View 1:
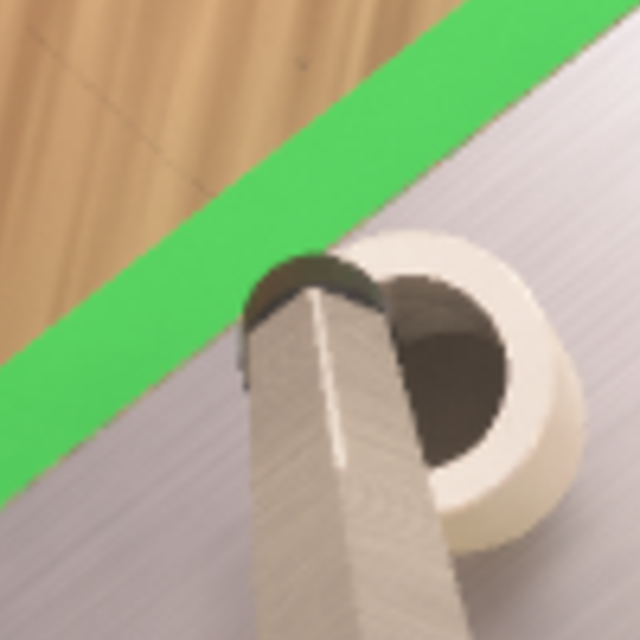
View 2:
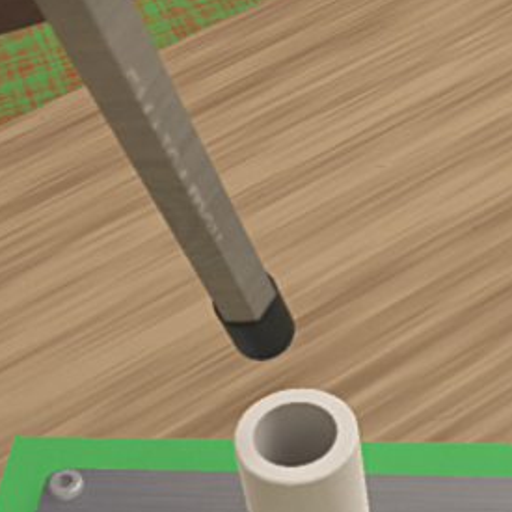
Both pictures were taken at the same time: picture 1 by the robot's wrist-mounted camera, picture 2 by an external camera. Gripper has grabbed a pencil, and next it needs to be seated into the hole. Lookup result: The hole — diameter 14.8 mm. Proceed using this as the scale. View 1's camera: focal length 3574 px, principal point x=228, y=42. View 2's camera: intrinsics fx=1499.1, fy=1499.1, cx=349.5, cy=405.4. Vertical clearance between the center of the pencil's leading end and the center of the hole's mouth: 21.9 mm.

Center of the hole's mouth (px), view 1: x=409, y=373
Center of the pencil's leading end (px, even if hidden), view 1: x=316, y=326
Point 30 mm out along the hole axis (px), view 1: x=356, y=317
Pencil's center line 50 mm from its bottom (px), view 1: x=338, y=478
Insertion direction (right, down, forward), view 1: [0.17, 0.21, 0.96]
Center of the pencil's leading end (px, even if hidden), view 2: x=264, y=333
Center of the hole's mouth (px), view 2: x=295, y=433
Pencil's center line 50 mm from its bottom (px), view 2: x=180, y=178
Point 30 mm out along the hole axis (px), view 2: x=272, y=311
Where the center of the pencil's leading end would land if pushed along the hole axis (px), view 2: x=281, y=421
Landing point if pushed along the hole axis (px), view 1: x=357, y=366

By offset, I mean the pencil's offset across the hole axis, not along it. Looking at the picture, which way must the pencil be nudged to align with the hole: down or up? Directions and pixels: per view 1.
Down

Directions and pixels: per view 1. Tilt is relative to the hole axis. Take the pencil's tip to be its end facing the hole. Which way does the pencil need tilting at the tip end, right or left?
Right

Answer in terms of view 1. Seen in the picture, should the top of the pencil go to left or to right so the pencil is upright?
left

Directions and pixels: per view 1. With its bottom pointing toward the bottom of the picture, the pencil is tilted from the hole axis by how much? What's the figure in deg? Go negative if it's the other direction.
-17

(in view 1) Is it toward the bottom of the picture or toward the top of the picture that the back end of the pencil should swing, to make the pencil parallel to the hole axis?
Up

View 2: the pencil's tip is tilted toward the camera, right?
no

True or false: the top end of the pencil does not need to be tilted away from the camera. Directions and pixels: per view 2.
False
